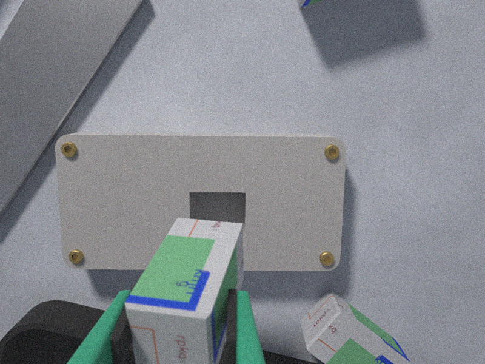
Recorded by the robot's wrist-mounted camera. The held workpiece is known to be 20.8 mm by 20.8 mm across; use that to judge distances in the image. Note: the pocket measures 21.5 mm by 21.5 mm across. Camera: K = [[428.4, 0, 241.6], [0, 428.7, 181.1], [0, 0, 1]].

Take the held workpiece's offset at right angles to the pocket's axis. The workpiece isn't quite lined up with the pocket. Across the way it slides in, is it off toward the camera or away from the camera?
away

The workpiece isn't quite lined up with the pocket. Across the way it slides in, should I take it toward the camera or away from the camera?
toward

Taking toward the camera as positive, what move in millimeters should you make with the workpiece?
1.1 mm

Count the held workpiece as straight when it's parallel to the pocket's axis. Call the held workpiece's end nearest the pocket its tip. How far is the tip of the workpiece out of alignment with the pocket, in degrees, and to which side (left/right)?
8 degrees, right

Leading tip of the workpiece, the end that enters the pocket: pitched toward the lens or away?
Toward the lens

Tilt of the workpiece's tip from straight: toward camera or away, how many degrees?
Toward, 18°
